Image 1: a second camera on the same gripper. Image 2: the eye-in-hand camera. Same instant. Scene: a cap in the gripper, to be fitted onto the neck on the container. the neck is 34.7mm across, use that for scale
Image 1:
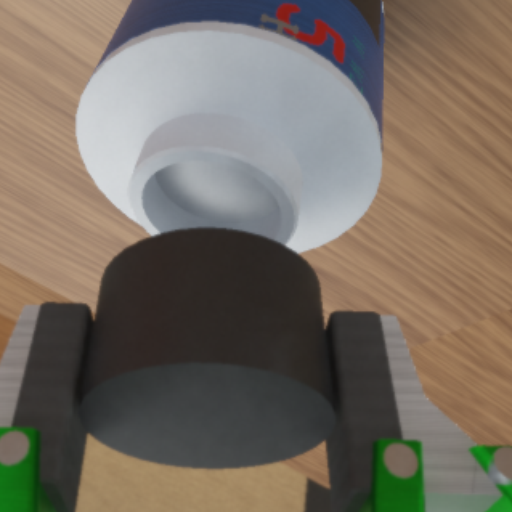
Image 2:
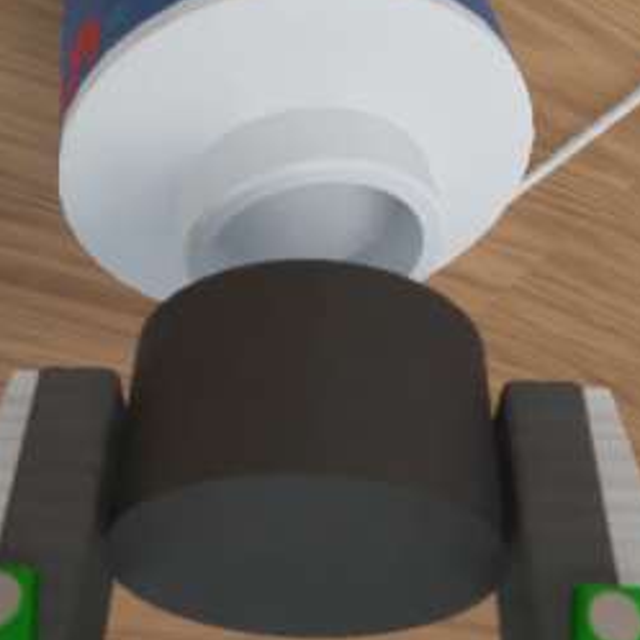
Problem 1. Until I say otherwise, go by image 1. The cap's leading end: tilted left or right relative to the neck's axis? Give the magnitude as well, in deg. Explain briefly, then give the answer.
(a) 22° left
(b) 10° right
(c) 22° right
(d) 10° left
Leading end at (210, 295)
20 mm back along its center line: (207, 400)
If it were straight, that would be at (186, 398)
The difference has a component of 20.9 px right
At about 6.21 px/mm, that's 20.9 / 6.21 = 3.4 mm
Its rear end leans asin(3.4 / 20) = 10° that way, so its leading end points left
So: d

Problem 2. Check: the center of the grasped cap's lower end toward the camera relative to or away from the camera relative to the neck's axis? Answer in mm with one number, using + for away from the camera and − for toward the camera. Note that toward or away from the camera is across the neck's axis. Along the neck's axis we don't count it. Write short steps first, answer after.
Image 1: leading end at (210, 295), neck at (210, 212)
Image 2: leading end at (310, 364), neck at (316, 257)
Let g be the gap along the axis, d the offset away from image 1's camera, and s the offset to the right in image 1
s ≈ 3.7 mm
In image 1 it looks 14.7 mm out along the axis: 0.77 g + 0.64 d - 0.01 s = 14.7
In image 2 it looks 12.1 mm out along the axis: 0.79 g - 0.59 d - 0.16 s = 12.1
Solving: g = 17.5 mm, d = 1.9 mm
So: 1.9
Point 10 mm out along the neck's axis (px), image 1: (200, 251)
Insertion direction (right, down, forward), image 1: [0.20, -0.71, 0.67]
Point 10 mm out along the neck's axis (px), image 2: (328, 320)
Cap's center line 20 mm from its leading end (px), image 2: (306, 531)
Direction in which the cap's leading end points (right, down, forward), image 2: [0.03, -0.73, 0.69]
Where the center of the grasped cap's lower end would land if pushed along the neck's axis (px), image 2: (290, 248)
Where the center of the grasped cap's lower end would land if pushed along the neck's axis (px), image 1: (227, 222)
